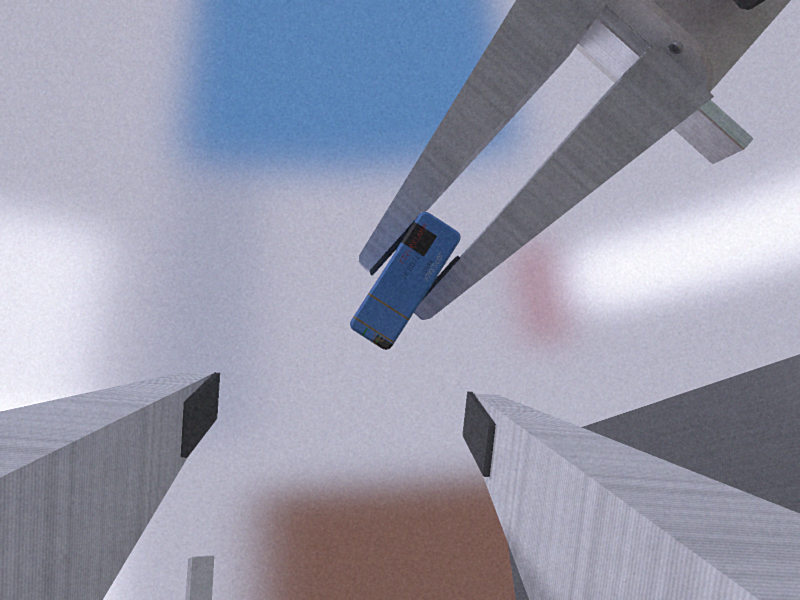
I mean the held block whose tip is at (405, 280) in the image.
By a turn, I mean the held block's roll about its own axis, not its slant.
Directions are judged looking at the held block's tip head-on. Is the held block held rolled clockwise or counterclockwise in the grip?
Counterclockwise

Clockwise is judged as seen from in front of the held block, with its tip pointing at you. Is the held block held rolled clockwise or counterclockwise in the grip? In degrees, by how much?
Counterclockwise, 9.1 degrees

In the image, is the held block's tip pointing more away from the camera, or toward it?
Toward

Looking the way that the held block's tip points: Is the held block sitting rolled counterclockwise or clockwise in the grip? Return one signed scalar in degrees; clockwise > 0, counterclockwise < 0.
+9.1

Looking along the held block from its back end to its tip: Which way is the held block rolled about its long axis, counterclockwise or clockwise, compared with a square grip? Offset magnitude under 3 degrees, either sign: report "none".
Clockwise
